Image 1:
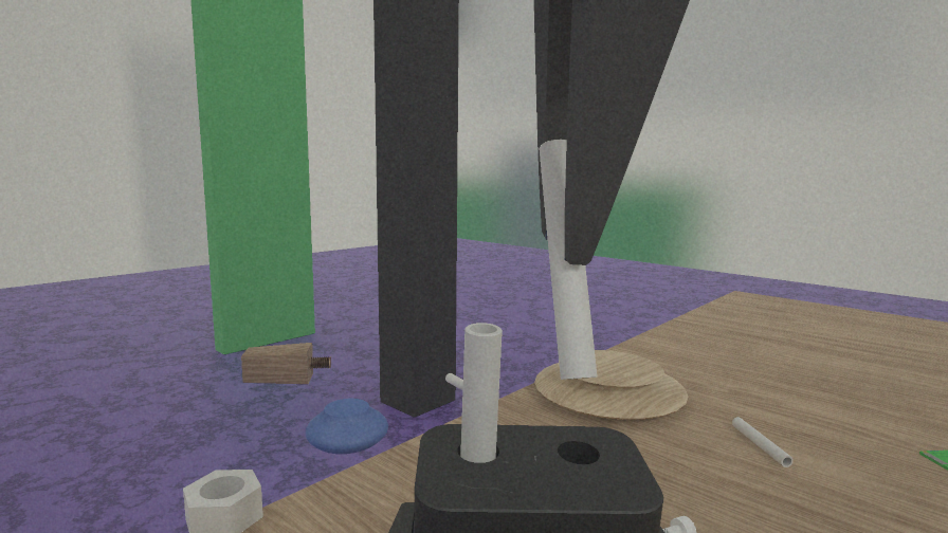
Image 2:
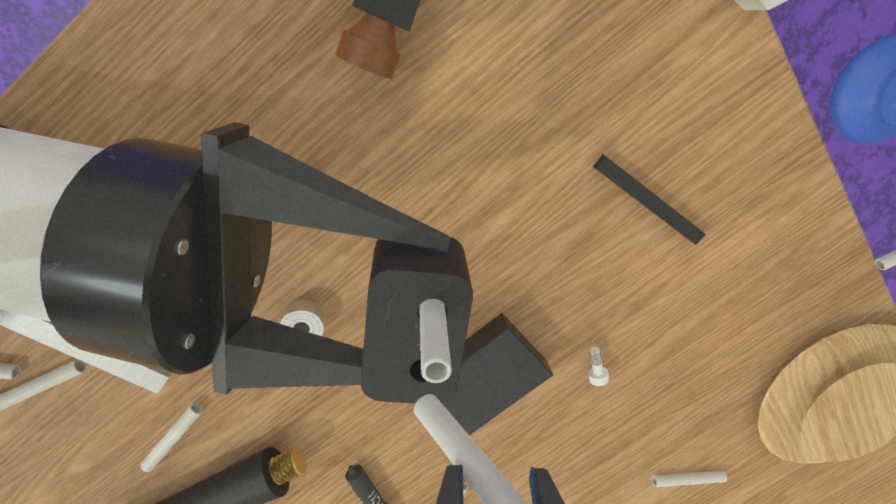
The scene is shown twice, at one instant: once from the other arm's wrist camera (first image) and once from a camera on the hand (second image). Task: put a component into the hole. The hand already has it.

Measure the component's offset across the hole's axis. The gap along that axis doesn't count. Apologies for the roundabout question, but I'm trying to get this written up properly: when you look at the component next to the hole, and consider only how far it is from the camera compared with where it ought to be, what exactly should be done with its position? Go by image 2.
Move it farther from the camera
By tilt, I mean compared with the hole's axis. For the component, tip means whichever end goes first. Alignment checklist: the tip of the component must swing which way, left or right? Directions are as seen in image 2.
right
